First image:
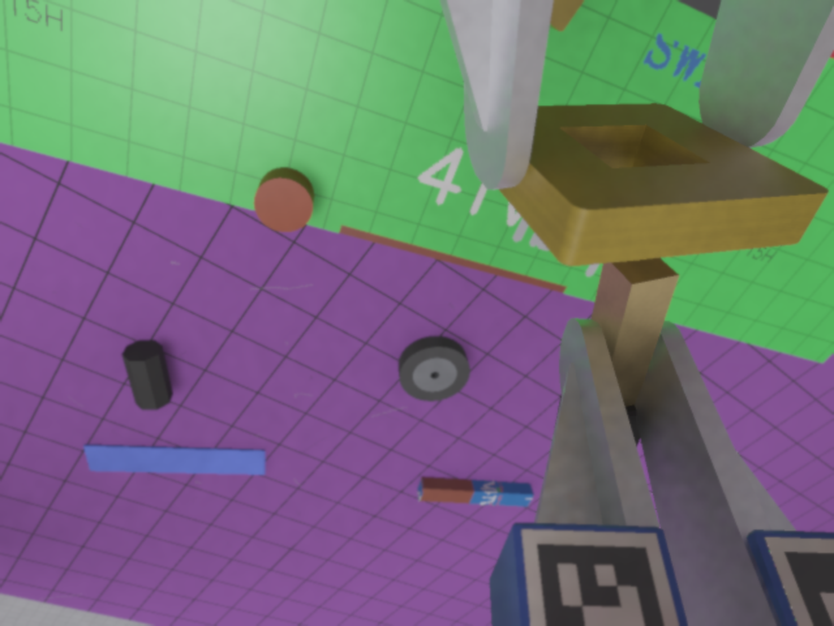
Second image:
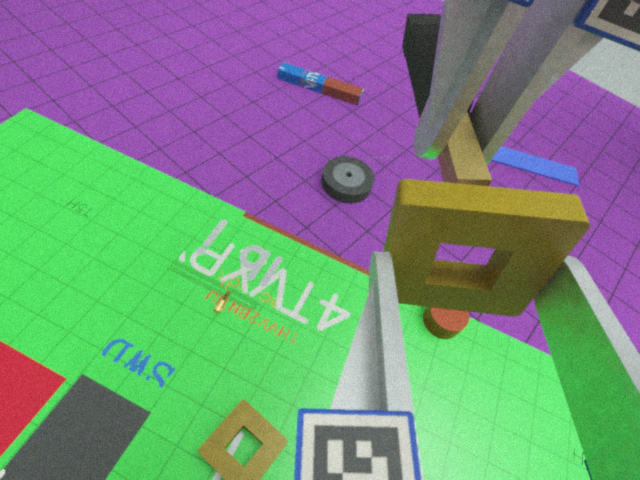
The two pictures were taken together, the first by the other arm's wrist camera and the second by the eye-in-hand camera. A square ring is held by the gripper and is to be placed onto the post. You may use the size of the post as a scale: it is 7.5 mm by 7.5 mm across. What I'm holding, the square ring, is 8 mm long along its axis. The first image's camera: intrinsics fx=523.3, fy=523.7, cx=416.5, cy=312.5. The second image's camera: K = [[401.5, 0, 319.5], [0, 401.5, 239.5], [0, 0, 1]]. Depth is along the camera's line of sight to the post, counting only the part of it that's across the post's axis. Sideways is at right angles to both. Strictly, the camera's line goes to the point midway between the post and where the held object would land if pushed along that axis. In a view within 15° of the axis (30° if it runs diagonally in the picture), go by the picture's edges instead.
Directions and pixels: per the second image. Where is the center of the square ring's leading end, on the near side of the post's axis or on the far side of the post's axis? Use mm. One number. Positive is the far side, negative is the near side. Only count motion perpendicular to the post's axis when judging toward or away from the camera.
+9
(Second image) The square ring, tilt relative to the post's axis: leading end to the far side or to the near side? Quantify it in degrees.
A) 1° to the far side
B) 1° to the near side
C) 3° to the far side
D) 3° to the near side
C
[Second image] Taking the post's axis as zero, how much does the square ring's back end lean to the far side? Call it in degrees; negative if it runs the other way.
-3
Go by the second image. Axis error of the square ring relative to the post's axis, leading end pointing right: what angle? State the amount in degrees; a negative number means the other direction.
+5
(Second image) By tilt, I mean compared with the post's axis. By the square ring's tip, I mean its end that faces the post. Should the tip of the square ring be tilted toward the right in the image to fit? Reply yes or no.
no
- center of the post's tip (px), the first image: (640, 265)
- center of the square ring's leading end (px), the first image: (615, 193)
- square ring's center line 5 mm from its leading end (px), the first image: (625, 161)
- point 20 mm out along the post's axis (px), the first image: (678, 129)
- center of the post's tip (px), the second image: (469, 191)
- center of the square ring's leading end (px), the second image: (463, 242)
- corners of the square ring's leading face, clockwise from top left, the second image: (398, 177), (582, 194), (513, 292), (377, 277)
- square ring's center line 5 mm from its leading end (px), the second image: (465, 259)
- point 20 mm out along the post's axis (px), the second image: (491, 263)
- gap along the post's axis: 7 mm
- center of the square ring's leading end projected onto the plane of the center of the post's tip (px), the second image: (457, 220)
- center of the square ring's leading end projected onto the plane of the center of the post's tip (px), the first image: (606, 232)
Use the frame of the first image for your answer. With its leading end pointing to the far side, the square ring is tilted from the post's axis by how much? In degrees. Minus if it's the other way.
-4
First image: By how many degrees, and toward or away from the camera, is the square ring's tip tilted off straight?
4 degrees, toward the camera.
